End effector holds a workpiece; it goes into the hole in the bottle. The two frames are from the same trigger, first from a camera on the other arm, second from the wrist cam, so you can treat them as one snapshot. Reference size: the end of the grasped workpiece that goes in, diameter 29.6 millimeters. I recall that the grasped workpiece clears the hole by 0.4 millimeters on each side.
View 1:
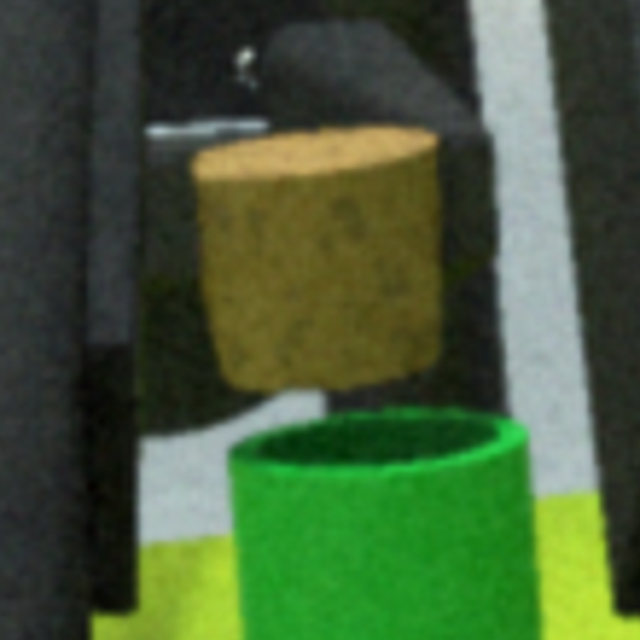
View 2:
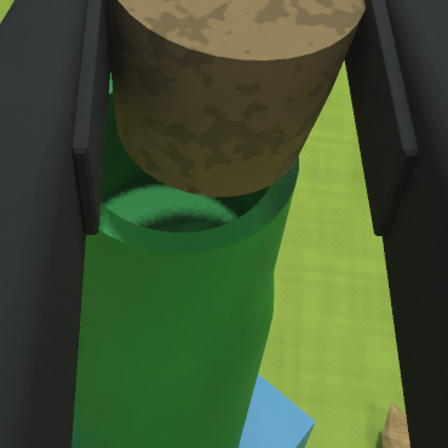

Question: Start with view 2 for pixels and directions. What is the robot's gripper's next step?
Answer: Swing the workpiece's rear end 3° to the left and 3° nearer to the camera, pivoting on its bottom. Shift the workpiece 4.4 mm to the left and 2.7 mm further from the camera. Then slide it straight in.

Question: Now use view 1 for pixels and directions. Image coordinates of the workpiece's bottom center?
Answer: [331, 364]

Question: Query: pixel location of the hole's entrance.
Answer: [377, 441]

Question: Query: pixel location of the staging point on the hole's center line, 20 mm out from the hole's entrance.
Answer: [364, 279]

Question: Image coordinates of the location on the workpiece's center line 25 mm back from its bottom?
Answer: [308, 164]

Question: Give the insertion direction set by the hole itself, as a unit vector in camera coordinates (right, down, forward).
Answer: [0.08, 0.99, 0.07]

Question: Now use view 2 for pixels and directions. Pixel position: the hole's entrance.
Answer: [177, 147]

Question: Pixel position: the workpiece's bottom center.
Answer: [210, 122]

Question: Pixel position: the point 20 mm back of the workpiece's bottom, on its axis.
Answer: [229, 13]

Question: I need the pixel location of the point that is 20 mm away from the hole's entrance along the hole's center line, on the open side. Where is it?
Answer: [184, 54]

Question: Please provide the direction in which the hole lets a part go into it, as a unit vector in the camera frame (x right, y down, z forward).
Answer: [-0.05, 0.69, 0.72]

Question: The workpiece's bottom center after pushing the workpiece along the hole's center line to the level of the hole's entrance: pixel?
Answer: [205, 164]

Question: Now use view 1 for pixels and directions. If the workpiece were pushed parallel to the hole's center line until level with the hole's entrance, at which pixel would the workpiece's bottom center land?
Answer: [337, 441]
